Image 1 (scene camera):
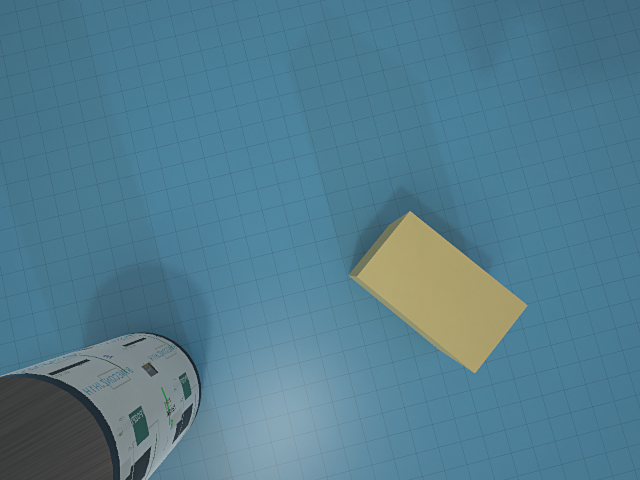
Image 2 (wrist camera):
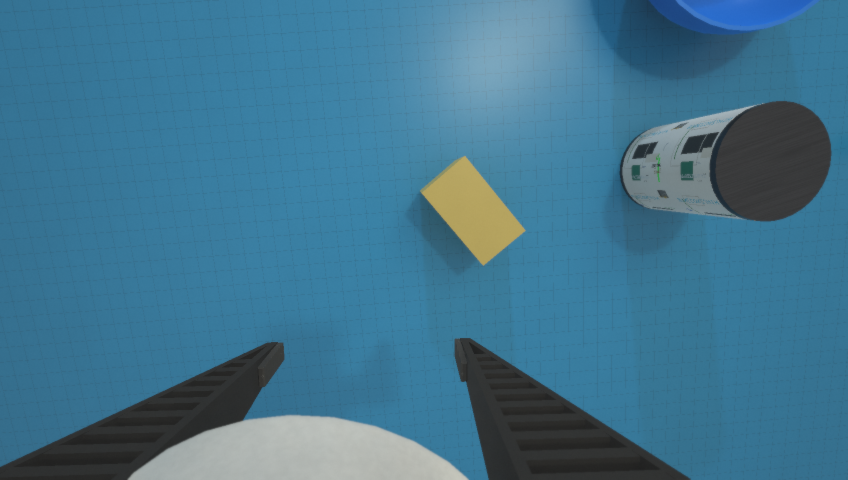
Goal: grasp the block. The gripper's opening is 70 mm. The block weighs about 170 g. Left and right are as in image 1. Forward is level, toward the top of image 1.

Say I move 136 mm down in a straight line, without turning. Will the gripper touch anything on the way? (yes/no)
no
